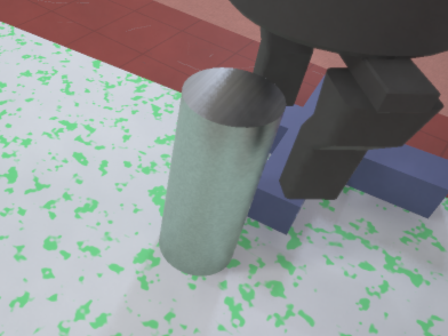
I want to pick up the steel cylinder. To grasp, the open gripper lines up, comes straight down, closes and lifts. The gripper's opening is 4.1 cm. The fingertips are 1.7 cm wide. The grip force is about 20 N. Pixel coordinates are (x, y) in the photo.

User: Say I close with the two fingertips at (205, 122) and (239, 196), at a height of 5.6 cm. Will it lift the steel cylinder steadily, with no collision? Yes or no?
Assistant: Yes
